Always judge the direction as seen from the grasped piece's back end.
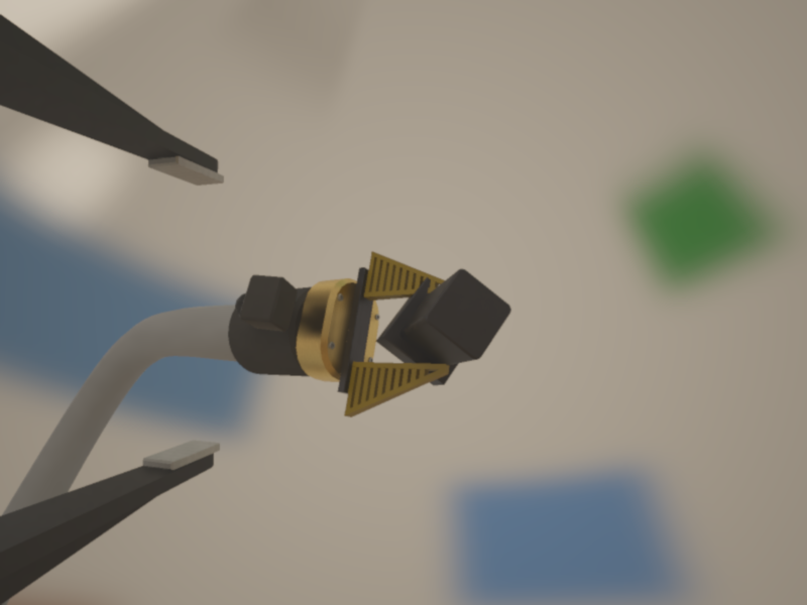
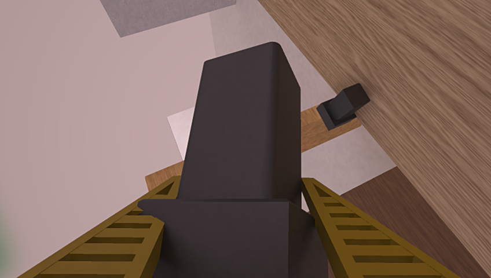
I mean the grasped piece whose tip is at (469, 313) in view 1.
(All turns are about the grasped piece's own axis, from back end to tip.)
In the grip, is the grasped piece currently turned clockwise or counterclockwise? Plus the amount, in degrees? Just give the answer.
counterclockwise, 28°
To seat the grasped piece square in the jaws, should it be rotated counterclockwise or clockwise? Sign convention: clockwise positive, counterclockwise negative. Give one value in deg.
28
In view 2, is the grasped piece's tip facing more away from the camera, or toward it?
away
